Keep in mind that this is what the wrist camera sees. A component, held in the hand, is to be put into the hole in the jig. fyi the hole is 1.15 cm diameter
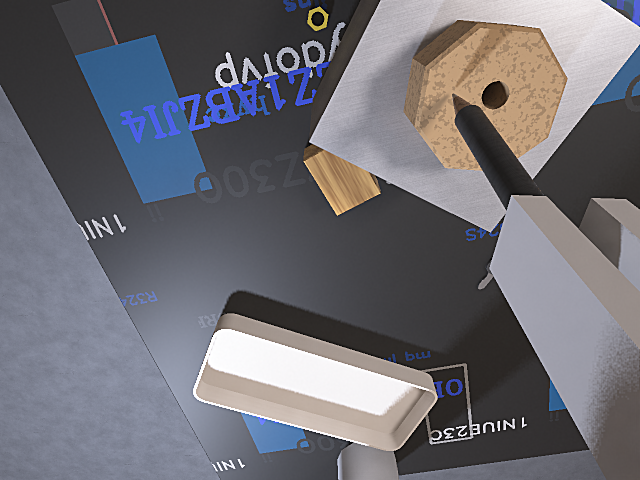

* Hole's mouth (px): (495, 95)
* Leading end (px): (453, 94)
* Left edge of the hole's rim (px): (481, 95)
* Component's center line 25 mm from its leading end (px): (472, 124)
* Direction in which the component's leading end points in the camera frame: [-0.07, -0.68, 0.73]
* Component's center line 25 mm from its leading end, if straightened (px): (471, 107)
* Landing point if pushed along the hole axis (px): (451, 93)
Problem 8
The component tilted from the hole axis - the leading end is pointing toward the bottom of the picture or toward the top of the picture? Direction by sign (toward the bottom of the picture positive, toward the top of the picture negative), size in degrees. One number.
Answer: -14
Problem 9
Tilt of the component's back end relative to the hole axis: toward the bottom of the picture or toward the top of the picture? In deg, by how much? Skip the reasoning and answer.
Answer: Down, 14°
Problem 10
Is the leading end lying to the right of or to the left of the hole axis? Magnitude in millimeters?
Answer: Left, 18.4 mm
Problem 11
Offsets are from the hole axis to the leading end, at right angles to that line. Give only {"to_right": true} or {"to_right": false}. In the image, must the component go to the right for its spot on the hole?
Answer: {"to_right": true}
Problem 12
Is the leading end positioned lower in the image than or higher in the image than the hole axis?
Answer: Higher
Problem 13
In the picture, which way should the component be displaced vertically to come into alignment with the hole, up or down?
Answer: Down
